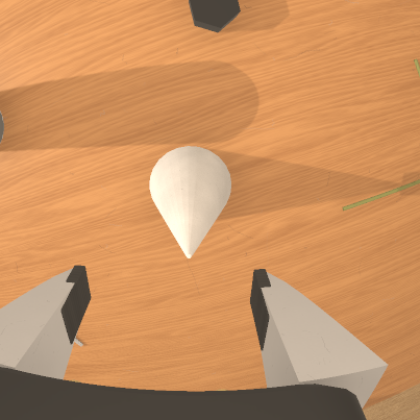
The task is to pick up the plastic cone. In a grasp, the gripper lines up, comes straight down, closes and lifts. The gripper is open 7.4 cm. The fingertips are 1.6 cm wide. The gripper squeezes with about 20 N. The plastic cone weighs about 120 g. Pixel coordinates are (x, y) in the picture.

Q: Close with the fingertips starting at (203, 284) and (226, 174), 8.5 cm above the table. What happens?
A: A finger catches its edge, and pushes it aside.
